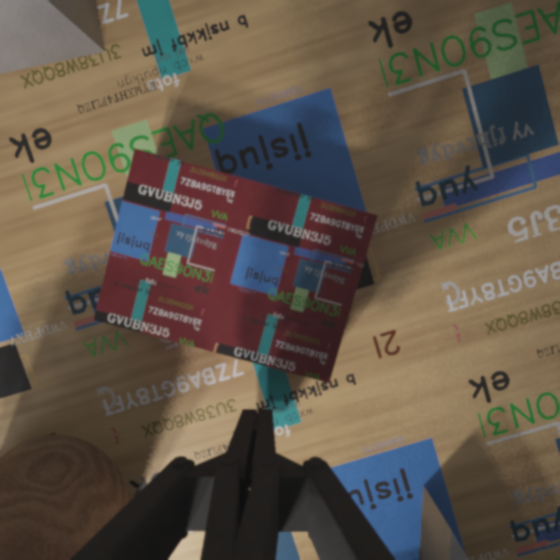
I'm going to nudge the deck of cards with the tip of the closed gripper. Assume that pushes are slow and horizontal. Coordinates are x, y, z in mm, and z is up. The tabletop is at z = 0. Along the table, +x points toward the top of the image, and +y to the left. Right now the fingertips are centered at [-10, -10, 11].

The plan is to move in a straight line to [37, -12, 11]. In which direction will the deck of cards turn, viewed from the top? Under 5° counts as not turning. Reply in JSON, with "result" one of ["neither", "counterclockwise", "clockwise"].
{"result": "counterclockwise"}
